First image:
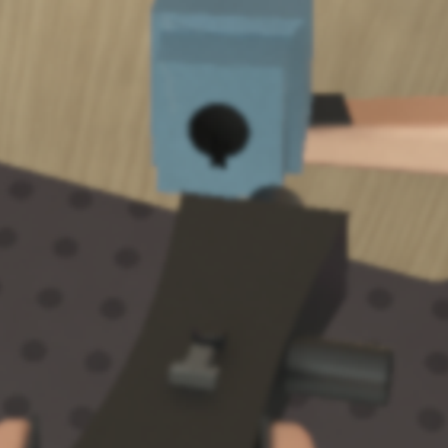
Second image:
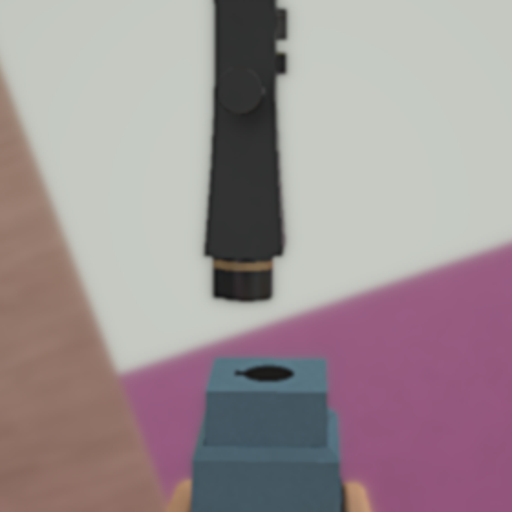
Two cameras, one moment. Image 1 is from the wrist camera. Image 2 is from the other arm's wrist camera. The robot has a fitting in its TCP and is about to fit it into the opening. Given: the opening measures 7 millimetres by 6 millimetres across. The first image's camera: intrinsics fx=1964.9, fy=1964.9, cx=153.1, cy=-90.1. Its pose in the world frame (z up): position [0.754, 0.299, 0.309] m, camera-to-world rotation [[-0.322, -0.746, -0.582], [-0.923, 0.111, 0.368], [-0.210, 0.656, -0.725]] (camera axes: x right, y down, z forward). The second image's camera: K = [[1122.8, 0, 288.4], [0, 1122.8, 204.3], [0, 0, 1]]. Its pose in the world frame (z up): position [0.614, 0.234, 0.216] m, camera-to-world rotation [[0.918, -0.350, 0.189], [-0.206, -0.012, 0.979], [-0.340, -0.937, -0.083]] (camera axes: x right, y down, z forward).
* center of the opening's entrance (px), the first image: (218, 131)
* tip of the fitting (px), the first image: (276, 212)
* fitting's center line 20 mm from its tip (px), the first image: (226, 337)
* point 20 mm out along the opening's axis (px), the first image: (194, 241)
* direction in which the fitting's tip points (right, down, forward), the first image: [0.26, -0.36, 0.90]
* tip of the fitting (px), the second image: (247, 299)
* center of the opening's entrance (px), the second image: (268, 373)
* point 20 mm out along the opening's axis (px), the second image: (268, 205)
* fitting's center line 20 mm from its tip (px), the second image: (247, 115)
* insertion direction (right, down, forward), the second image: [0.00, 0.98, 0.19]
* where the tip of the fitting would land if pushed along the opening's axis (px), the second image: (247, 392)
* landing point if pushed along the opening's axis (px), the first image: (285, 154)
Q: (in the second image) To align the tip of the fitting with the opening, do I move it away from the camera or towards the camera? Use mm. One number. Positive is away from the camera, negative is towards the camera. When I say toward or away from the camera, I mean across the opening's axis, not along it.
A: +6
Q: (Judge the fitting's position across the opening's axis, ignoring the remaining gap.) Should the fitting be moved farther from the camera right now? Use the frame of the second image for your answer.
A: Yes
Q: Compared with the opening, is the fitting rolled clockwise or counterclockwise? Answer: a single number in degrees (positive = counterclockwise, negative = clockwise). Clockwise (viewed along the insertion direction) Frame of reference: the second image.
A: 0.0
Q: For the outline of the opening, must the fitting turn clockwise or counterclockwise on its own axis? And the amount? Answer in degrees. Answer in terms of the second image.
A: 0.0°
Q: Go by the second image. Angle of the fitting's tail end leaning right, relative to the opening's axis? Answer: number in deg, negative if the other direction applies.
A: +0.2
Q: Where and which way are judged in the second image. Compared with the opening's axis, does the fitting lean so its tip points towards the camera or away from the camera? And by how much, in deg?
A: 7.2° towards
